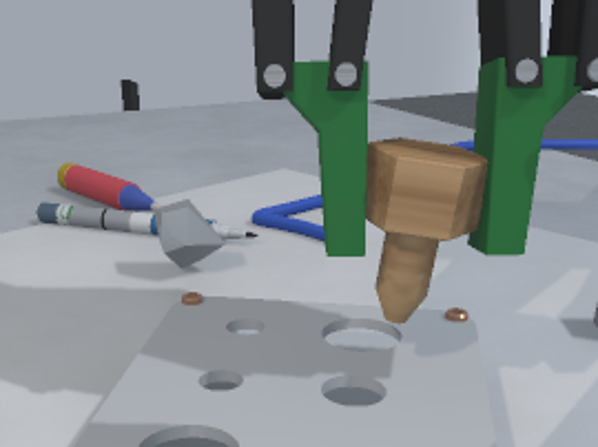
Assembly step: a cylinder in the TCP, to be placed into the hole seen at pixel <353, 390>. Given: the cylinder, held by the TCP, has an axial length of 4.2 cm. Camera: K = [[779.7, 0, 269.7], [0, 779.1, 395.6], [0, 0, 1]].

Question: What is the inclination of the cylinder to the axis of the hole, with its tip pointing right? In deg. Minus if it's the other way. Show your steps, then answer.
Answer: Tip at (395, 319)
30 mm back along its center line: (419, 201)
If it were straight, that would be at (405, 201)
The difference has a component of 14.4 px right
At about 4.32 px/mm, that's 14.4 / 4.32 = 3.3 mm
Its top leans asin(3.3 / 30) = 6° that way, so its tip points left
Answer: -6
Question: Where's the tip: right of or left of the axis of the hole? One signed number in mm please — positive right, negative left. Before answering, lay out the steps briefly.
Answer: Tip at (395, 319), hole at (353, 390)
Gap along the axis ≈ 15.4 mm
Pushed straight in, it lands at (390, 373)
Its miss has a component of 35.7 px right
Scale that way ≈ 3.92 px/mm
Offset = 35.7 / 3.92 = 9.1 mm
Answer: 9.1
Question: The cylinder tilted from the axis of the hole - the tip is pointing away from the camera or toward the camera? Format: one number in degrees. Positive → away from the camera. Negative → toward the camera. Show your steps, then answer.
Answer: Tip at (395, 319)
30 mm back along its center line: (419, 201)
If it were straight, that would be at (405, 201)
The difference has a component of 0.9 px away from the camera
At about 1.14 px/mm, that's 0.9 / 1.14 = 0.8 mm
Its top leans asin(0.8 / 30) = 2° that way, so its tip points toward the camera
Answer: -2
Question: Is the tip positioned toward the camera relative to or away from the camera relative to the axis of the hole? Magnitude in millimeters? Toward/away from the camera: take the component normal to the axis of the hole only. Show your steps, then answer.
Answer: Tip at (395, 319), hole at (353, 390)
Gap along the axis ≈ 15.4 mm
Pushed straight in, it lands at (390, 373)
Its miss has a component of 19.4 px away from the camera
Scale that way ≈ 1.81 px/mm
Offset = 19.4 / 1.81 = 10.7 mm
Answer: Away, 10.7 mm
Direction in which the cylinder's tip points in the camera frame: [-0.11, 0.87, 0.48]
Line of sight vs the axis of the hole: 61°
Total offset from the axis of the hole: 14.0 mm
